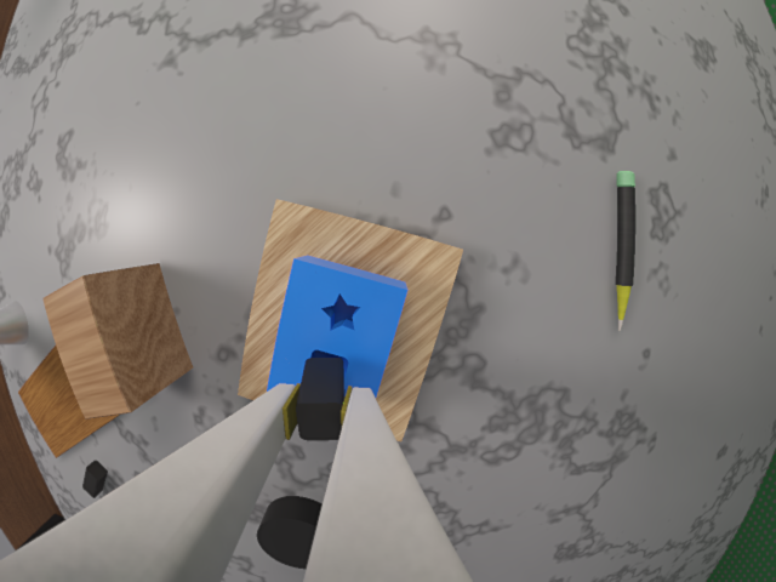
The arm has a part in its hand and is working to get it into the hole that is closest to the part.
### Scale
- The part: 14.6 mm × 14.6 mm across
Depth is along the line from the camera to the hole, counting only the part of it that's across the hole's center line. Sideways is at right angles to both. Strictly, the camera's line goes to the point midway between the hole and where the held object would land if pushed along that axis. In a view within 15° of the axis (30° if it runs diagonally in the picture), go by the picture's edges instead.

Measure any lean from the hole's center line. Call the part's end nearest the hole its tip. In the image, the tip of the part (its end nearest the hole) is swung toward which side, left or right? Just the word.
left
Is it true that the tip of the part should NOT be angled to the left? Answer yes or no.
yes
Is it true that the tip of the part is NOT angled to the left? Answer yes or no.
no
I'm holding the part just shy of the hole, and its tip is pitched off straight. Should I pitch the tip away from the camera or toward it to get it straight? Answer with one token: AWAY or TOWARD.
AWAY
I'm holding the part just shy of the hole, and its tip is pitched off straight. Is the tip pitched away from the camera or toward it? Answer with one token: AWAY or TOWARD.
TOWARD
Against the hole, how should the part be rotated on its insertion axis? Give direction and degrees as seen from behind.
Clockwise 15°
